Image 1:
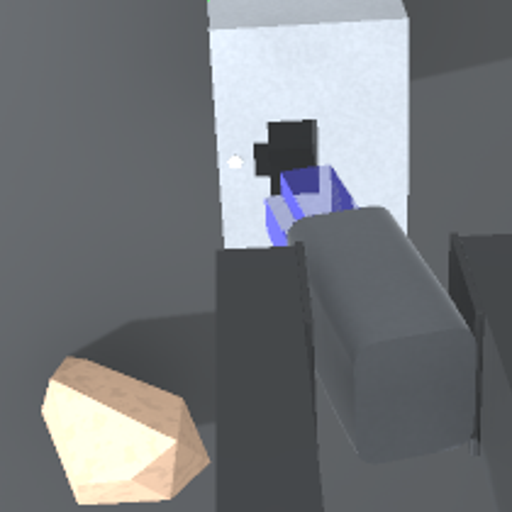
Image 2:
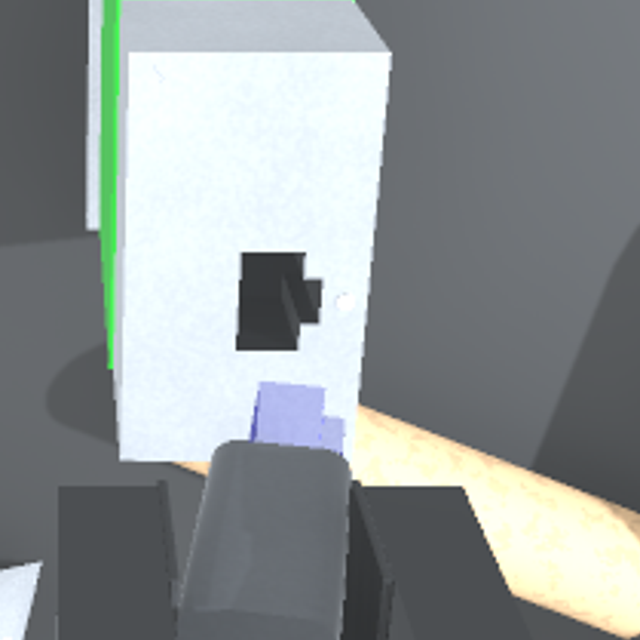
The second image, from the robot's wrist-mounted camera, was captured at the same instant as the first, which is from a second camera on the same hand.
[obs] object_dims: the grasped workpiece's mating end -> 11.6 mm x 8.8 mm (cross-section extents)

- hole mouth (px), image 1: (293, 158)
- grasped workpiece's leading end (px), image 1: (306, 207)
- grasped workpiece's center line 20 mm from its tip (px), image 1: (352, 287)
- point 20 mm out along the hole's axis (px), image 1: (301, 227)
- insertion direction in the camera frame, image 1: [0.00, -0.43, 0.90]
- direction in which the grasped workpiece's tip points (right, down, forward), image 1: [-0.20, -0.40, 0.89]
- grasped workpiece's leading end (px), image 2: (289, 432)
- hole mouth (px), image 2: (270, 301)
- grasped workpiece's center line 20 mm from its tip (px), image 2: (273, 541)
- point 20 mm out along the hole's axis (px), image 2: (294, 382)
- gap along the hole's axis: 22.5 mm
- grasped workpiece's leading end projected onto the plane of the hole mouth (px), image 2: (262, 337)
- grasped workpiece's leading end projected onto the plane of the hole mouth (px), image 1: (296, 130)
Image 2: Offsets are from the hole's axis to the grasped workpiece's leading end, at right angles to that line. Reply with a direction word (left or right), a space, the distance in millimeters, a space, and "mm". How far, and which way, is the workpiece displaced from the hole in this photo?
left 1.9 mm
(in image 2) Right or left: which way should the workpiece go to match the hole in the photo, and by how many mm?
Right, 1.9 mm
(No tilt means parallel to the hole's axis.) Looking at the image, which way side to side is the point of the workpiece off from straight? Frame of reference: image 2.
Right
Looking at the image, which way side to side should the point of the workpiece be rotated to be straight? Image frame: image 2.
Left
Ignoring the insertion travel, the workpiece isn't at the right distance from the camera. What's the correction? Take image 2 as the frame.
Bring it closer to the camera.
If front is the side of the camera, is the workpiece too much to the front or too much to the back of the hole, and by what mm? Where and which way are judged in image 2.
Too much to the back, 4.1 mm.
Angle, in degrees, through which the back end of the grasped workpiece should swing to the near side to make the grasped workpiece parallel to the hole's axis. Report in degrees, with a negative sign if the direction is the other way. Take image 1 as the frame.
0
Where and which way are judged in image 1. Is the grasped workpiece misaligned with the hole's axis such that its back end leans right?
yes
